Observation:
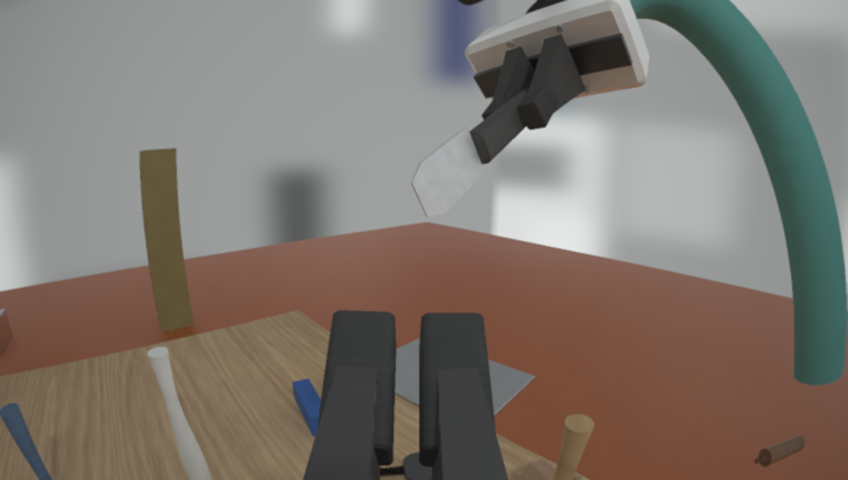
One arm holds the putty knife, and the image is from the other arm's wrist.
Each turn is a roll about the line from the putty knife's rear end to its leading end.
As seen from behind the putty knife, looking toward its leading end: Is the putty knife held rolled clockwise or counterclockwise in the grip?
Counterclockwise
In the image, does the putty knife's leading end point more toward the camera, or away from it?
Toward
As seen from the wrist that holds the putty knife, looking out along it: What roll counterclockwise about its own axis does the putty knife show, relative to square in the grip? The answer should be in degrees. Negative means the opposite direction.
3
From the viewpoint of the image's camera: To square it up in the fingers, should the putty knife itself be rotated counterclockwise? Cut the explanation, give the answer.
Yes
